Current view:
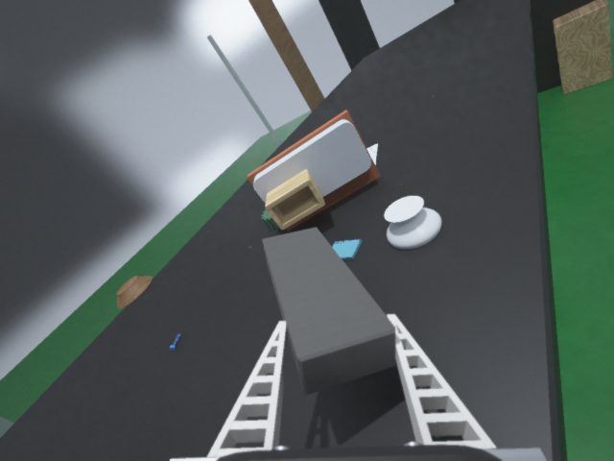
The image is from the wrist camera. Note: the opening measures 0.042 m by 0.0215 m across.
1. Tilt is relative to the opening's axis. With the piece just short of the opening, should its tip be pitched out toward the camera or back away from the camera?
Out toward the camera
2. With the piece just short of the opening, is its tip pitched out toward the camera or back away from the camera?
Back away from the camera
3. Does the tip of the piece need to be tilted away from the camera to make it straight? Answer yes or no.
no
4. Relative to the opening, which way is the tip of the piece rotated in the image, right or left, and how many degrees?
Left, 11 degrees
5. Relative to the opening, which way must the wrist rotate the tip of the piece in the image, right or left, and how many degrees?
Right, 11 degrees
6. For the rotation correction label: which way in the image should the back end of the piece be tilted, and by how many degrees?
Left, 11°
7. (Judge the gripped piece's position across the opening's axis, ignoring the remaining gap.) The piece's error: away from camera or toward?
Away from the camera.
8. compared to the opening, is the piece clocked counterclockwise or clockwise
clockwise
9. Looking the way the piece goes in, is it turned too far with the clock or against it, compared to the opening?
With it
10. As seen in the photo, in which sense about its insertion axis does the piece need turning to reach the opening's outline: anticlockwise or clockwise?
anticlockwise
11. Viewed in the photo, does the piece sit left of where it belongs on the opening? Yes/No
Yes
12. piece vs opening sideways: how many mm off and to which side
5.6 mm, left
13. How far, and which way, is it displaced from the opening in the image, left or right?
5.6 mm left
